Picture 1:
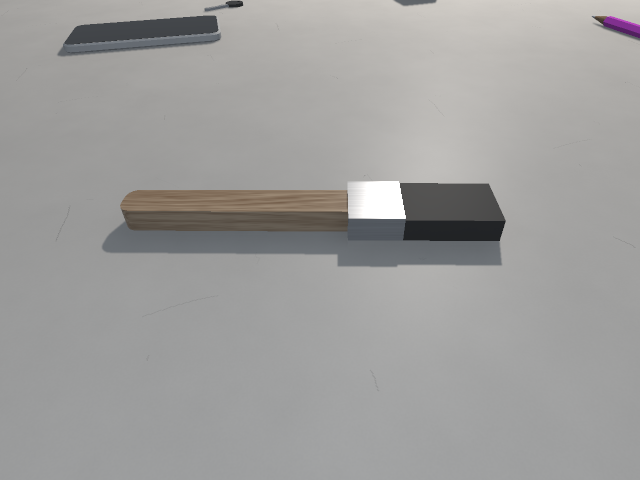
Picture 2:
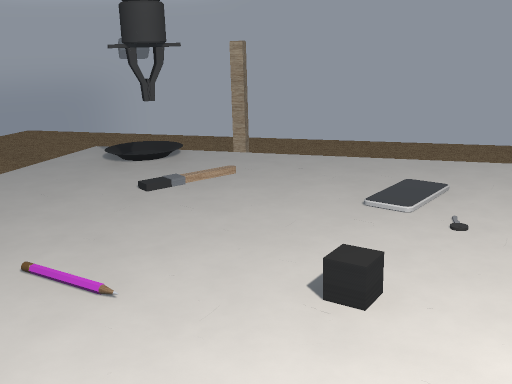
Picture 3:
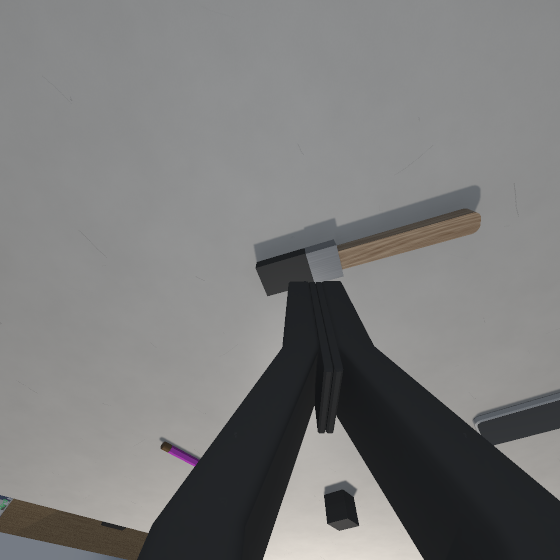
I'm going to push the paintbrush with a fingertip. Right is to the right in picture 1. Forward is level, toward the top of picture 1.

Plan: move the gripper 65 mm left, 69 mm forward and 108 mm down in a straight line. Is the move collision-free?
Yes.
